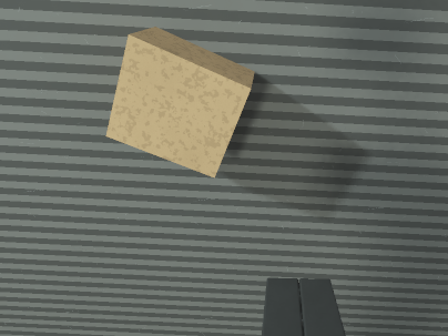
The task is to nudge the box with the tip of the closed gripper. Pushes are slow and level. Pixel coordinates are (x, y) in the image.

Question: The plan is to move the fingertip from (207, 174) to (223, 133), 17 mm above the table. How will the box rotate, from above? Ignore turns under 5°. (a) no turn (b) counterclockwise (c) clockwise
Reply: b

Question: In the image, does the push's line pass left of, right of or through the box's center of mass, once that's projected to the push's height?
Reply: Right of it

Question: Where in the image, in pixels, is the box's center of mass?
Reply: (184, 101)

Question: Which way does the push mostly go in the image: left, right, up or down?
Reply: up
